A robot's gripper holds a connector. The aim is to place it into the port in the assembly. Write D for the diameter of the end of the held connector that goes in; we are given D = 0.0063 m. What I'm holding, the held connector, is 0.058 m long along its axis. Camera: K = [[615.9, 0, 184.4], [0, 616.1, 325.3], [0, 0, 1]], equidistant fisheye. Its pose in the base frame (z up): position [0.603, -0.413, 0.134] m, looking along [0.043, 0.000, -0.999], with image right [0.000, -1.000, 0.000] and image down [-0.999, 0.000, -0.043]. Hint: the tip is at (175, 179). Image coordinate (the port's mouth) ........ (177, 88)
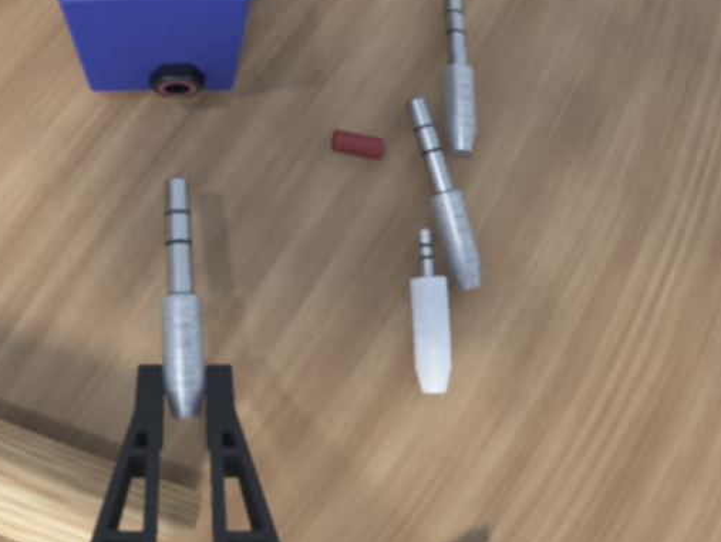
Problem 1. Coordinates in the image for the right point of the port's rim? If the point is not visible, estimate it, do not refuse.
(190, 88)
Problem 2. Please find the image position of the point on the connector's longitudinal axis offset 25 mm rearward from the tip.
(180, 277)
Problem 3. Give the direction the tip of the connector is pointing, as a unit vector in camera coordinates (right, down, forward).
[-0.04, -0.98, 0.17]
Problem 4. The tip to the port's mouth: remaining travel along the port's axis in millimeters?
25.9 mm
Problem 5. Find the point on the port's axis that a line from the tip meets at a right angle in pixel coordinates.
(176, 182)
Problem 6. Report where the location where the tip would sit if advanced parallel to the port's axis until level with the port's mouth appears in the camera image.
(176, 84)
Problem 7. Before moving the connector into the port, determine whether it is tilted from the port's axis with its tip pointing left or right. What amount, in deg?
left, 2°
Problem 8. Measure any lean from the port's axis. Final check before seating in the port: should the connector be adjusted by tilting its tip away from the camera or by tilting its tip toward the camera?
It should be adjusted by tilting its tip 8° toward the camera.
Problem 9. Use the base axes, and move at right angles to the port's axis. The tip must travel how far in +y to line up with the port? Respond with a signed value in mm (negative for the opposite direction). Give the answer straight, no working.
-0.2
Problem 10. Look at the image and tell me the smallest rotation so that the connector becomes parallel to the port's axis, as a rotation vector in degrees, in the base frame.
[0, -7, -3]
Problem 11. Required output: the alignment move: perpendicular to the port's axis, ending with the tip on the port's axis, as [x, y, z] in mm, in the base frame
[0.0, -0.2, -2.8]
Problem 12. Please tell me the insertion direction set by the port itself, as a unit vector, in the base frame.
[1.00, 0.00, 0.00]
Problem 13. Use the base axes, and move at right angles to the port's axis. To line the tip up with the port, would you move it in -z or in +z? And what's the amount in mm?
-z, 2.8 mm
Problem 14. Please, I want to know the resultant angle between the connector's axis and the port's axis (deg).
8°
